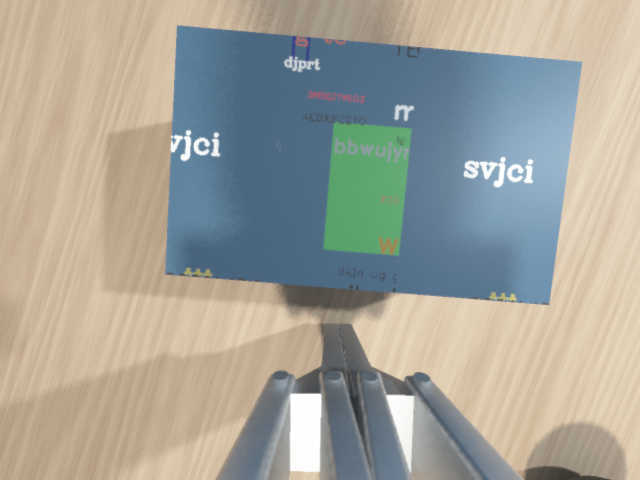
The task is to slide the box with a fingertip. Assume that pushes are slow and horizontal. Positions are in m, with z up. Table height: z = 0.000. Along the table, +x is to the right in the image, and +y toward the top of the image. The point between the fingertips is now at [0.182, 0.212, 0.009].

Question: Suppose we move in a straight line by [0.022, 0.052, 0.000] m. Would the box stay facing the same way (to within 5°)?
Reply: No
